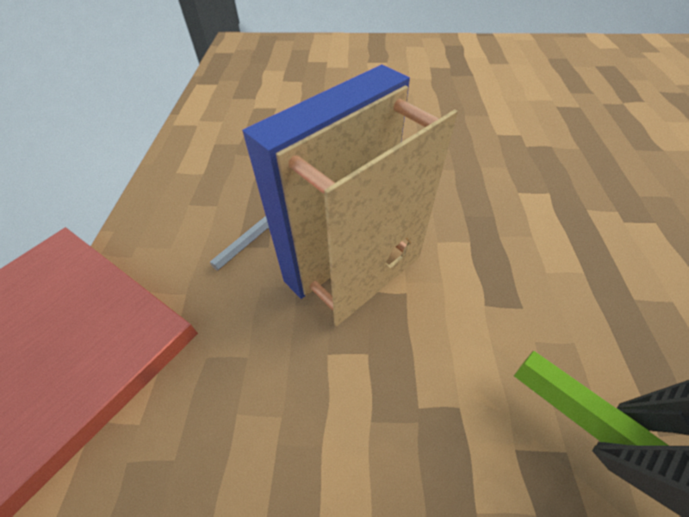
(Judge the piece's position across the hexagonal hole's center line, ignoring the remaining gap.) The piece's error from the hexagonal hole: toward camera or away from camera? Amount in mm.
Away from camera, 4.7 mm.
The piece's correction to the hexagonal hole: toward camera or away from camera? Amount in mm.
Toward camera, 4.7 mm.
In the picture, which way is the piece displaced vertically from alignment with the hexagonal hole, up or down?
Down
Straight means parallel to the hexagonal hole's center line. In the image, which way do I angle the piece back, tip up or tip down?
Tip up
